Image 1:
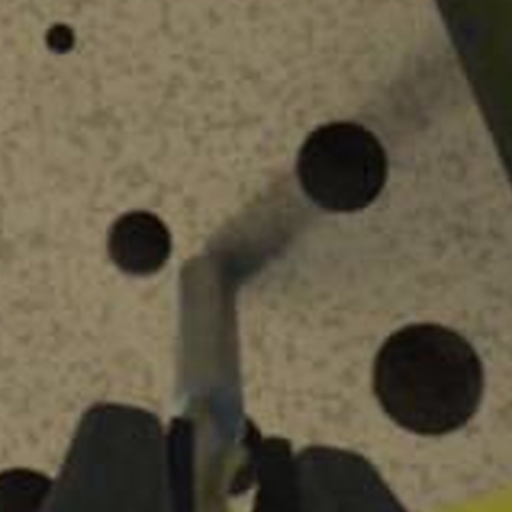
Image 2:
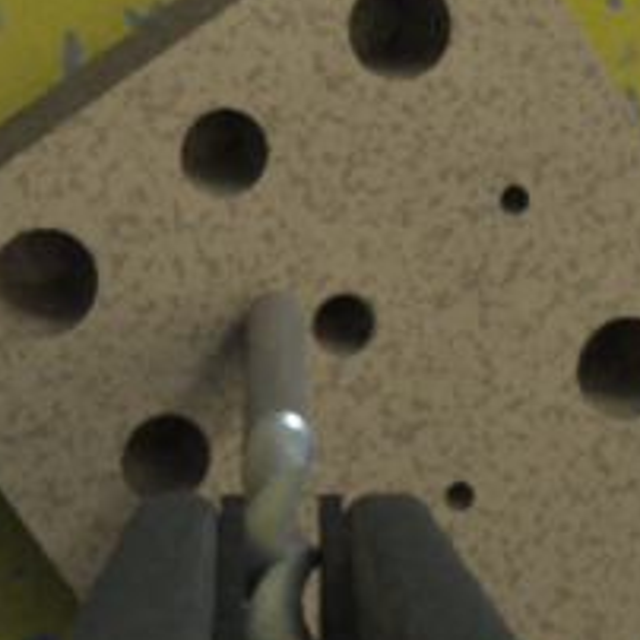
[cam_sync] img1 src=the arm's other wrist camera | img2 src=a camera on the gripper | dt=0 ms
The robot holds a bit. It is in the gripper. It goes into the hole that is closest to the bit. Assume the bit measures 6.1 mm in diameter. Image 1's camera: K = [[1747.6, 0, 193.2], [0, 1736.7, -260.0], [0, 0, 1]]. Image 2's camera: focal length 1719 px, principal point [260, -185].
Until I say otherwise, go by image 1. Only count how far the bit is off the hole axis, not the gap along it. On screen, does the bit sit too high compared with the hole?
No
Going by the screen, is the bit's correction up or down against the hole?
The correction is up on the screen.
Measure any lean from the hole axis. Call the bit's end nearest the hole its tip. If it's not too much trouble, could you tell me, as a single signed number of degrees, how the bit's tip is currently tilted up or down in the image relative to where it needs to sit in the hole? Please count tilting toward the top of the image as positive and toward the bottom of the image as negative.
+2.2°
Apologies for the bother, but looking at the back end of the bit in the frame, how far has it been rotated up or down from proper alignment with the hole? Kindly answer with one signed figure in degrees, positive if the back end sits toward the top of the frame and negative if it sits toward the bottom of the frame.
-2.2°
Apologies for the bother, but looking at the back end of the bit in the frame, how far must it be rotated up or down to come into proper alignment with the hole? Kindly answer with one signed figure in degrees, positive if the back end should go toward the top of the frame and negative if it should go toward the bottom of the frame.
+2.2°
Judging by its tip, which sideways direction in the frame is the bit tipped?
Left
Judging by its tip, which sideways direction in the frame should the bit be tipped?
Right
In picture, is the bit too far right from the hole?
Yes
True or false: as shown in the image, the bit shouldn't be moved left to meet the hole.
False
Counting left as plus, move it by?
7.1 mm
